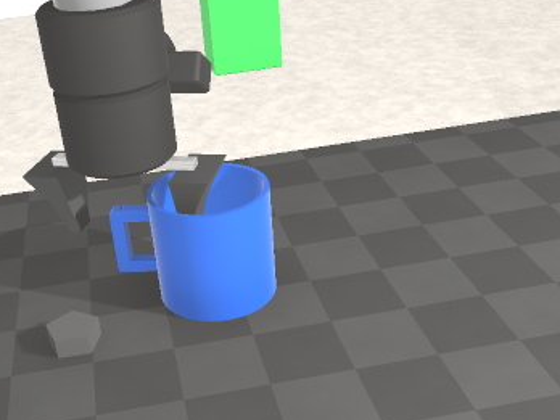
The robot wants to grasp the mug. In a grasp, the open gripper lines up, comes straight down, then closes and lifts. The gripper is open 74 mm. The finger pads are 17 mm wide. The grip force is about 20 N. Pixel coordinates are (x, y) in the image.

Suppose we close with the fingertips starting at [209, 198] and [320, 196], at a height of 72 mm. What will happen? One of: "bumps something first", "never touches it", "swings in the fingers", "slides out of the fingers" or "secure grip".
secure grip
